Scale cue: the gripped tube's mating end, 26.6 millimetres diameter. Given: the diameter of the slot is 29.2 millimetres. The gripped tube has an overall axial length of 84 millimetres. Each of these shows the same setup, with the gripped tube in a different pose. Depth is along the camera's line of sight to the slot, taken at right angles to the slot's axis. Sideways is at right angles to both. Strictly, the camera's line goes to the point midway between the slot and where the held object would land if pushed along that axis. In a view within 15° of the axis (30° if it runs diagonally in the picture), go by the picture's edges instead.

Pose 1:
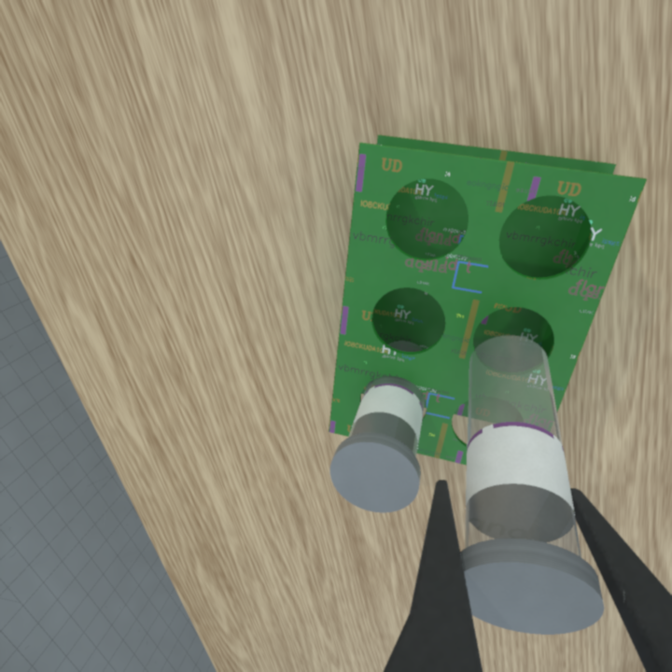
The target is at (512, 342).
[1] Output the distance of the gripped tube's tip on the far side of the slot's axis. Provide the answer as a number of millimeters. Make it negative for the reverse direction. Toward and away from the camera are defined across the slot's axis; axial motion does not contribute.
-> 1.4
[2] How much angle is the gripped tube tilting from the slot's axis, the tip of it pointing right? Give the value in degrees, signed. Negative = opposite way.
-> 2.2

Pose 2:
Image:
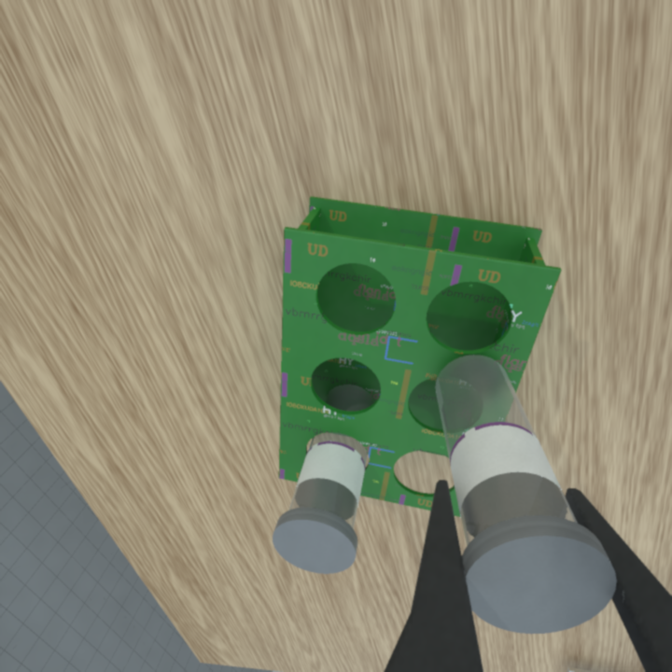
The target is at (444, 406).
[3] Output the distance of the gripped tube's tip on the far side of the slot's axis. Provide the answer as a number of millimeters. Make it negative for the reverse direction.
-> -12.3
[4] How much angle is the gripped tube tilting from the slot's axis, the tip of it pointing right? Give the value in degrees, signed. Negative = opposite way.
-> -7.4

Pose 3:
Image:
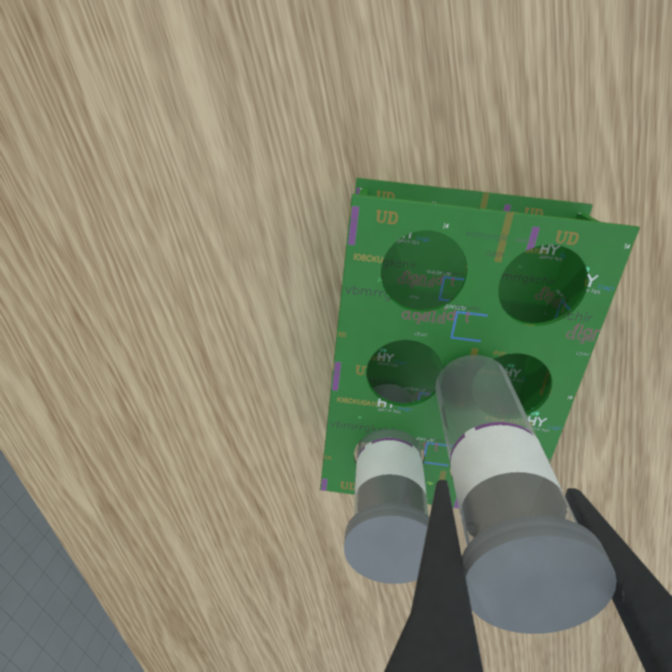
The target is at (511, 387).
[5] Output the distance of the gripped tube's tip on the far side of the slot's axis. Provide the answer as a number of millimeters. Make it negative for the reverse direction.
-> -7.7
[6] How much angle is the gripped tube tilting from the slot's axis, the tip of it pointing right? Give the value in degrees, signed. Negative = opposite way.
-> 0.0

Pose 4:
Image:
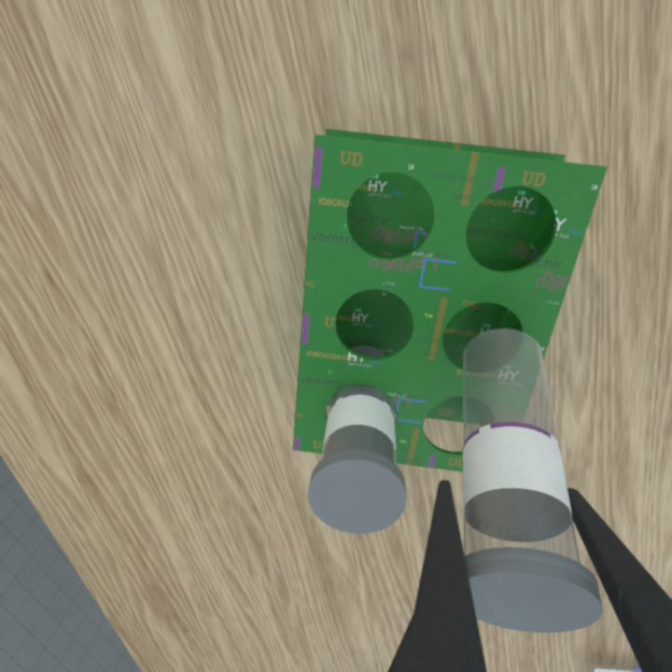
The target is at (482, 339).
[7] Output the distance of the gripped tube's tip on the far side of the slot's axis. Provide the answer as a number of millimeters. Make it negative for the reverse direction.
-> 4.6
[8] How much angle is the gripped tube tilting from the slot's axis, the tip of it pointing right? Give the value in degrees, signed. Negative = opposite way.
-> 13.2

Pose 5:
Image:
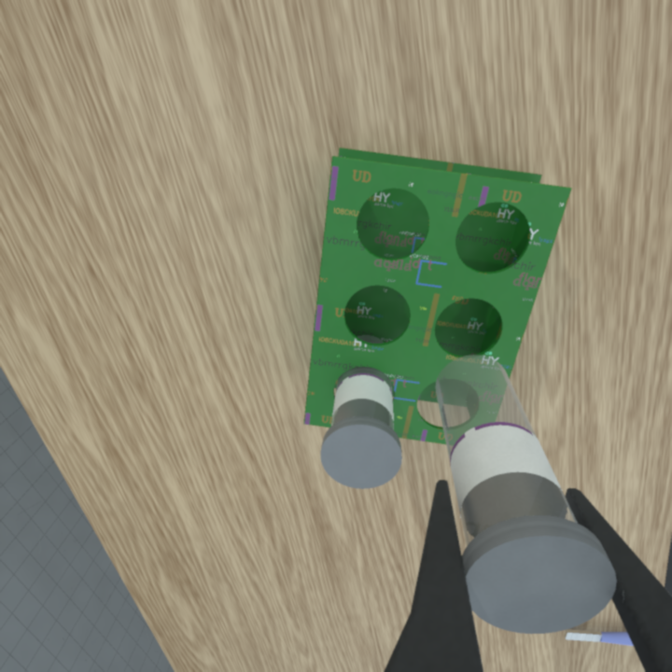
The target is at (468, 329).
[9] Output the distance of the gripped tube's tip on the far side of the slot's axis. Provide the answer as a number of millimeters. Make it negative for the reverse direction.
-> 3.4
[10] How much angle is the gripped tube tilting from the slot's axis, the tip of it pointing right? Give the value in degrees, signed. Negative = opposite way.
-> 0.0

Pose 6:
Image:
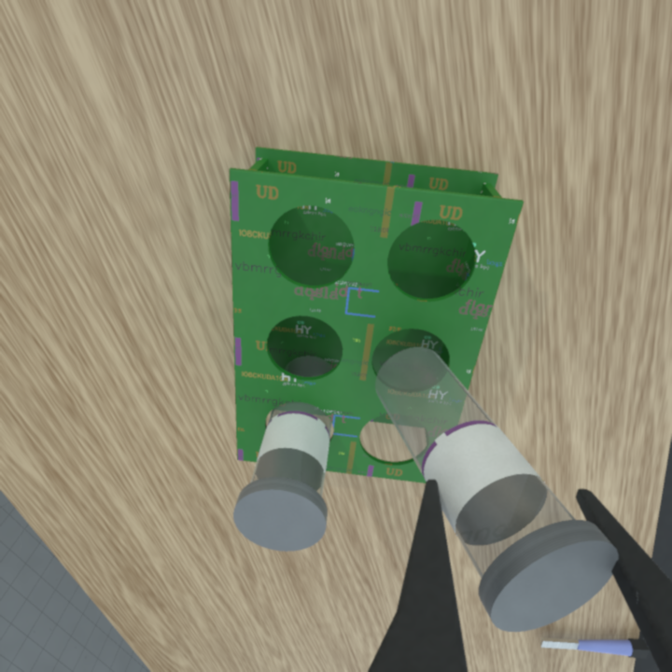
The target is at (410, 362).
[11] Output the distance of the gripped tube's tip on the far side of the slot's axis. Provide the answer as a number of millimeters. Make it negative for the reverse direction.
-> 1.8
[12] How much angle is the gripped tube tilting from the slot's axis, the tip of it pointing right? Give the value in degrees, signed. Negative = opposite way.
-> -19.8

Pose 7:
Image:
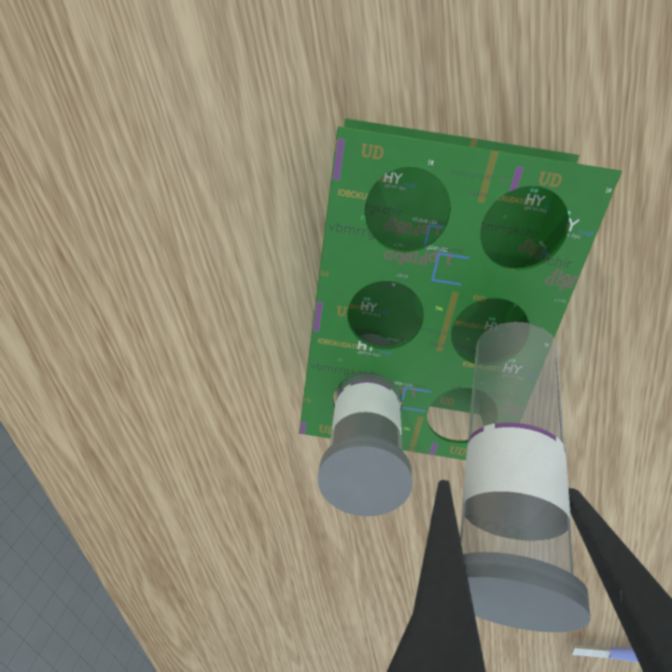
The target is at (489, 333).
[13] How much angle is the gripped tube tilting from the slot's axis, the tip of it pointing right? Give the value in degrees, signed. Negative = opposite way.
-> 18.2

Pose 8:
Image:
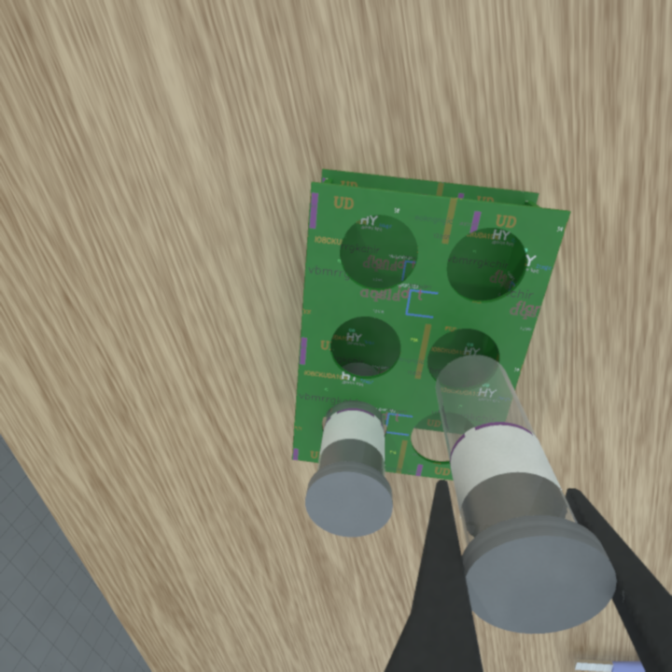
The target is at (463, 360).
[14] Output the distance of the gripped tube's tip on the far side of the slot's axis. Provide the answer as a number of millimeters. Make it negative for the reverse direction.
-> 0.0
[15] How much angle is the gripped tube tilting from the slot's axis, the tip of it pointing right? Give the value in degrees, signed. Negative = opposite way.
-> 0.0
